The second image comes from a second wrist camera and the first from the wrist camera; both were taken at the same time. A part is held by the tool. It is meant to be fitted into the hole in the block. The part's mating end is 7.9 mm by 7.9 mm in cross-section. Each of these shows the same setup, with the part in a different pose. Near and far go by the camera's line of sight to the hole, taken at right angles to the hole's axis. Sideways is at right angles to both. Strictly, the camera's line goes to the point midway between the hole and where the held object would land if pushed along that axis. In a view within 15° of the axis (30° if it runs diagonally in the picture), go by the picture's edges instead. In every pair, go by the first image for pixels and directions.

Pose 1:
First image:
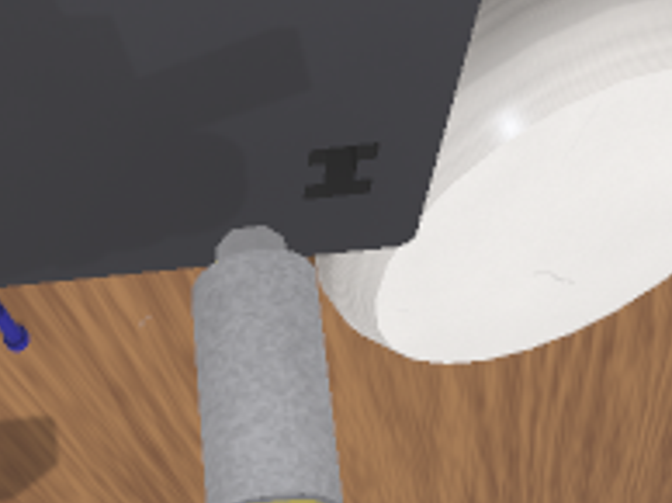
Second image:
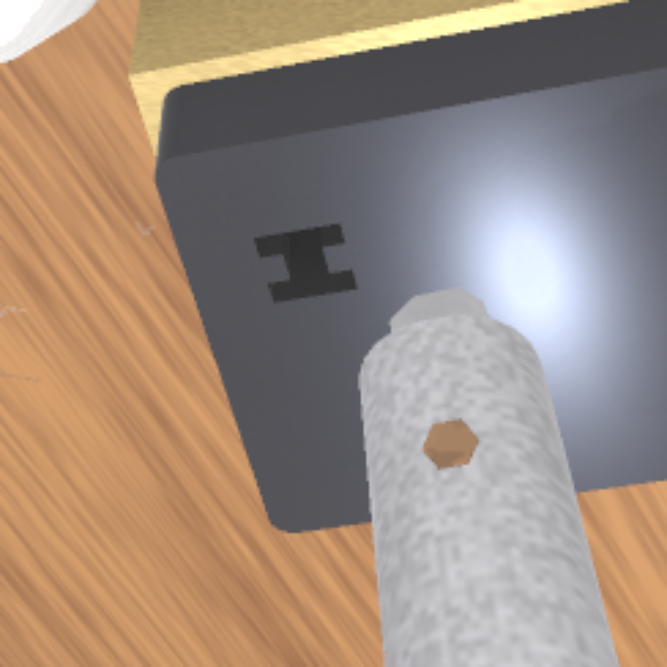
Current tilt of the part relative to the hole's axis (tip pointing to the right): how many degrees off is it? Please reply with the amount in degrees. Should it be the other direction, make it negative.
0
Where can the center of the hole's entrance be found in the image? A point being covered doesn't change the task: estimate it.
[340, 172]

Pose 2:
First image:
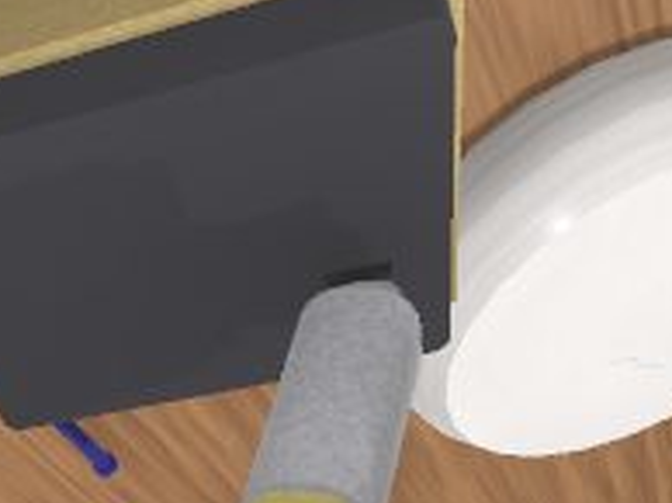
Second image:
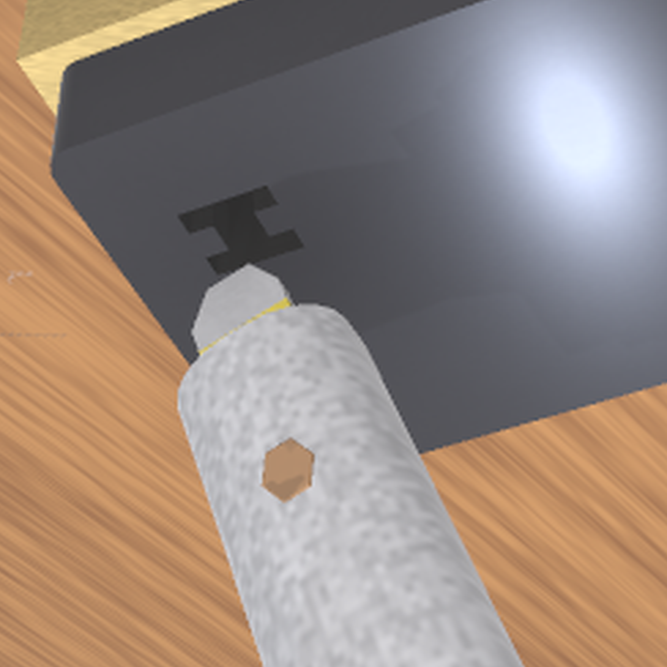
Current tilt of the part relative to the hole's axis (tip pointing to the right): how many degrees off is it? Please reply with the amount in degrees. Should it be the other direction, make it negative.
+15
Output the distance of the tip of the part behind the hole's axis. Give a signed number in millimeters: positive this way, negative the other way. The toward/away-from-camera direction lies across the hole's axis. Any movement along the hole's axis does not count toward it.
-2.4
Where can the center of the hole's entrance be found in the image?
[358, 290]

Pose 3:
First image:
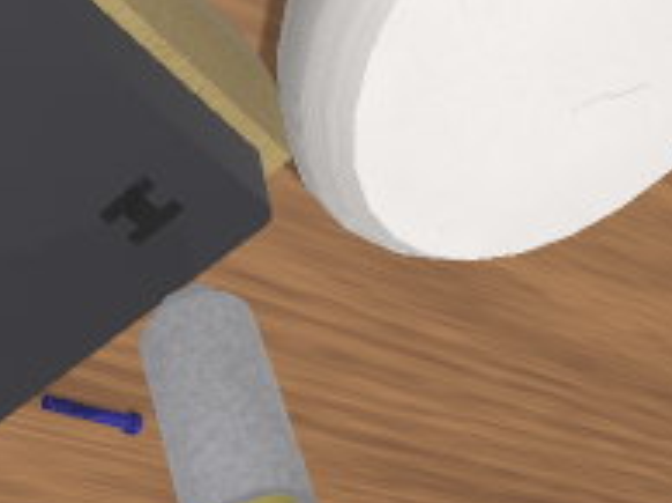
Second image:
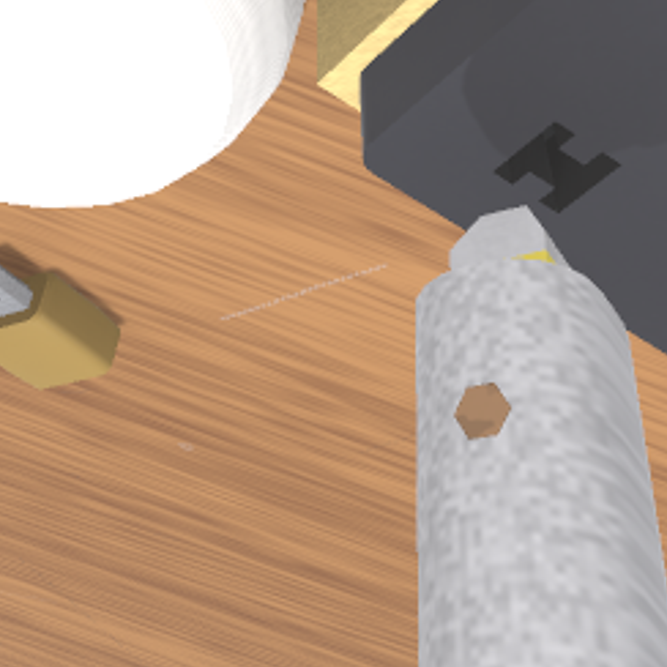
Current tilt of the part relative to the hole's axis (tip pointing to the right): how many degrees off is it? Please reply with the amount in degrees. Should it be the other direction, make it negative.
-5
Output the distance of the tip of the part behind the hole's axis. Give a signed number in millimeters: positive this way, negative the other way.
+5.9
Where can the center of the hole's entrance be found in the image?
[141, 211]
